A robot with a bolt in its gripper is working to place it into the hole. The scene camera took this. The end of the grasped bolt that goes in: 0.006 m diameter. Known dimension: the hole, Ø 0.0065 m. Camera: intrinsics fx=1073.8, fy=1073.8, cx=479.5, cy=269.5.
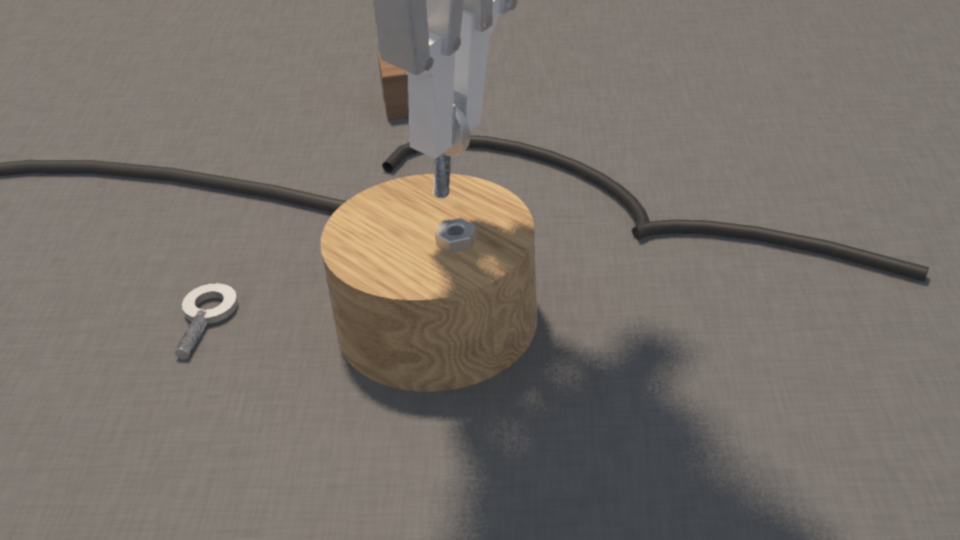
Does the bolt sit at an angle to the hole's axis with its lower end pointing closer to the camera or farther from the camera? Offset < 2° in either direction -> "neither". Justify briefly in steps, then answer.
If it were straight, the bolt would be seen about 56° from end-on
It's seen about 51° from end-on
Its back end leans 56 - 51 = 5° closer to the camera, so its lower end points farther from the camera
Final answer: Farther
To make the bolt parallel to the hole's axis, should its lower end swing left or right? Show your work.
Lower end at (441, 193)
10 mm back along its center line: (442, 172)
If it were straight, that would be at (439, 171)
The difference has a component of 2.8 px right
At about 2.71 px/mm, that's 2.8 / 2.71 = 1.0 mm
Its back end leans asin(1.0 / 10) = 6° that way, so its lower end points left
Final answer: Right
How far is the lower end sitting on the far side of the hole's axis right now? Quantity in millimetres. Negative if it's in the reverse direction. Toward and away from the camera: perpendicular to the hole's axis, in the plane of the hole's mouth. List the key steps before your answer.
Lower end at (441, 193), hole at (455, 229)
Gap along the axis ≈ 6.3 mm
Pushed straight in, it lands at (442, 207)
Its miss has a component of 22.7 px farther from the camera
Scale that way ≈ 1.54 px/mm
Offset = 22.7 / 1.54 = 14.7 mm
Final answer: +14.7
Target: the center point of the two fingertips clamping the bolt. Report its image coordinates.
(445, 134)
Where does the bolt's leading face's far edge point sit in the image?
(441, 189)
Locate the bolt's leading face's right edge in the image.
(449, 193)
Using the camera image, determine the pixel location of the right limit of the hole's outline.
(464, 228)
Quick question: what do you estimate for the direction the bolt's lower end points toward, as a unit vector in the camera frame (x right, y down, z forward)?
[-0.06, 0.73, 0.68]
